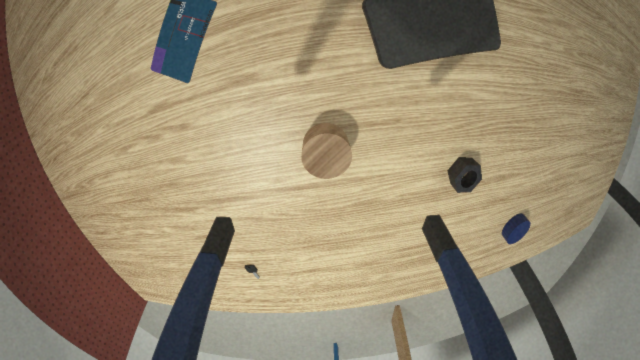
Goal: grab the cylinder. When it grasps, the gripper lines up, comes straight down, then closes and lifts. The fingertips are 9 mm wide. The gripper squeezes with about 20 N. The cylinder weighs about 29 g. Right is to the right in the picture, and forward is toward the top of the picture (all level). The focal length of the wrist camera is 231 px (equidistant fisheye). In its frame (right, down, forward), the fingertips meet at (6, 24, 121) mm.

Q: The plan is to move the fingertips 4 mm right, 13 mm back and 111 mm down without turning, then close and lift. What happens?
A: It's held firmly, and lifts cleanly.

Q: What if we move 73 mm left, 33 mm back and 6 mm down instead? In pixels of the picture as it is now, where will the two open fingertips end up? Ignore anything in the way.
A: (161, 244) and (298, 255)

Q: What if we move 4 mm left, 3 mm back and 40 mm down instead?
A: (244, 188) and (397, 188)

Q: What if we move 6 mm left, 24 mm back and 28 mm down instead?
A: (243, 221) and (393, 220)

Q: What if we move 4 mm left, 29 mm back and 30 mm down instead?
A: (248, 224) and (394, 223)

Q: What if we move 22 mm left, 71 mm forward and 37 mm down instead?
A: (197, 84) and (386, 78)

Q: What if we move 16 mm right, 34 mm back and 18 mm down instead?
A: (273, 242) and (421, 238)

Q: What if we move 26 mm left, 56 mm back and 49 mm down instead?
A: (235, 231) and (357, 232)

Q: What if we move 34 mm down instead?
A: (247, 189) and (406, 188)
